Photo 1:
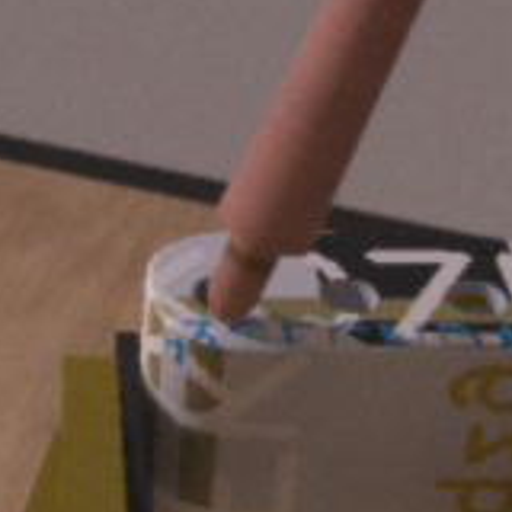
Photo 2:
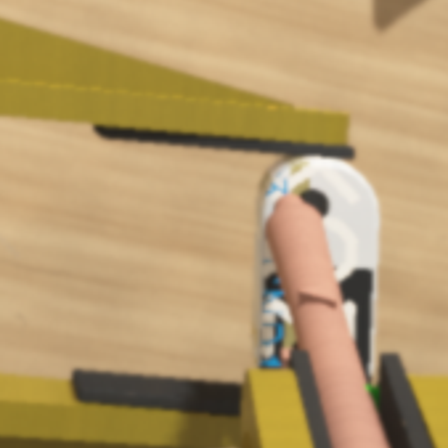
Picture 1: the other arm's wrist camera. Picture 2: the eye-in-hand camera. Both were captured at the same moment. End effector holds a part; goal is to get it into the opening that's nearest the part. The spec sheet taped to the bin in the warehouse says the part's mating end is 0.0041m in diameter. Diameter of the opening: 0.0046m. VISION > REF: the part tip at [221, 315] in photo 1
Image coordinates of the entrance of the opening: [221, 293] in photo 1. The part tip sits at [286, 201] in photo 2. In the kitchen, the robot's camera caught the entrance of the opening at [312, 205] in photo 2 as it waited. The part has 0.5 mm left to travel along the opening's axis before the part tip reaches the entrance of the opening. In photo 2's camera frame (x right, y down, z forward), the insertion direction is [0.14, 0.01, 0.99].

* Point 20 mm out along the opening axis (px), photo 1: [240, 78]
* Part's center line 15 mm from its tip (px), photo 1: [298, 157]
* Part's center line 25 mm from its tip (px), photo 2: [310, 290]
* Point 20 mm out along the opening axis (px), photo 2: [325, 222]
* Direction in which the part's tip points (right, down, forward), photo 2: [0.08, -0.31, 0.95]
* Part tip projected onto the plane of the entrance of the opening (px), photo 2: [286, 201]
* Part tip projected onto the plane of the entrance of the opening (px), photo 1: [221, 320]

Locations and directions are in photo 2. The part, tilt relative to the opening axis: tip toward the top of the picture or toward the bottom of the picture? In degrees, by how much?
Up, 18.9 deg

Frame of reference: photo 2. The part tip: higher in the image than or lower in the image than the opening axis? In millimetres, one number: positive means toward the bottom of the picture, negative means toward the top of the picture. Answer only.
-0.6

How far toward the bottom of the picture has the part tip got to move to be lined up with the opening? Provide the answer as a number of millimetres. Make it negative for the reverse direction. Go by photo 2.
0.6

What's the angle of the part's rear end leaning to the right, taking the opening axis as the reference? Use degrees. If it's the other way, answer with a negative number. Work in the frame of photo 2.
3.0
